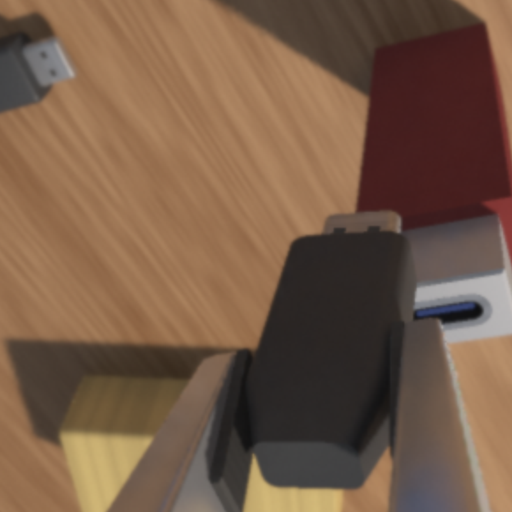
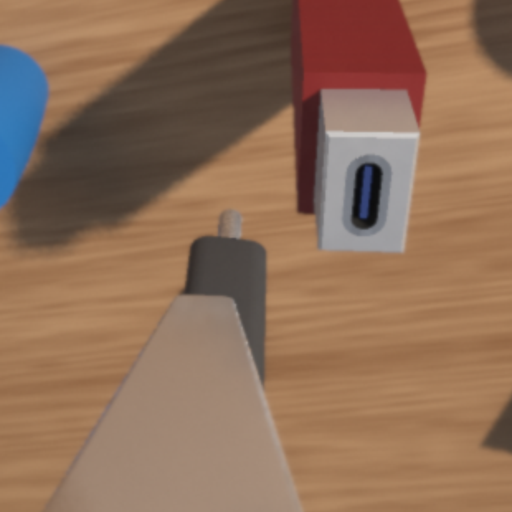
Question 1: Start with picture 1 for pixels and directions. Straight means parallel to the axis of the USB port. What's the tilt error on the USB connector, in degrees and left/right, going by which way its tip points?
4.0° right

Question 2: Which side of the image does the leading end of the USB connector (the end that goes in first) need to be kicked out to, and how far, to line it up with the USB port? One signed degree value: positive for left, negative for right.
4.0°

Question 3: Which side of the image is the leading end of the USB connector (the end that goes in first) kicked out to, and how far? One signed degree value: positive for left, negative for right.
-4.0°

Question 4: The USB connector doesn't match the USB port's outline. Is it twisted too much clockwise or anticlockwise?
clockwise

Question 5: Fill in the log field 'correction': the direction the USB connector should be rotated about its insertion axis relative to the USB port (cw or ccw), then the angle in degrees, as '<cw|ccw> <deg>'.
ccw 5.9

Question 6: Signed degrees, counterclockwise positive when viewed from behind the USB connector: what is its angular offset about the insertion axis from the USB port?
-5.9

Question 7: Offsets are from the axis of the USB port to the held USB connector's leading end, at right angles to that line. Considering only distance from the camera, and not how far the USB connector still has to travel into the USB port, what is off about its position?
It is too close to the camera

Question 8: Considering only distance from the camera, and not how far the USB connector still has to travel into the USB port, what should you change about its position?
Move it farther from the camera

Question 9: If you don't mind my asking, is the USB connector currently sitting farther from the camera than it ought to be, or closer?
closer

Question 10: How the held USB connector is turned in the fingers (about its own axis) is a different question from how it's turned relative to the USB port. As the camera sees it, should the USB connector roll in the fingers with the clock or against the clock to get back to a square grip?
against the clock

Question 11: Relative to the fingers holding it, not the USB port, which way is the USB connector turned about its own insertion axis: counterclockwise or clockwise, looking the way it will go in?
Clockwise

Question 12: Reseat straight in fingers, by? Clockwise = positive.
-5.9°

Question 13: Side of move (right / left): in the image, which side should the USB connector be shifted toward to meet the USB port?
Right

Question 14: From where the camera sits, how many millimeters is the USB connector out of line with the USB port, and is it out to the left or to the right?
9.4 mm, to the left
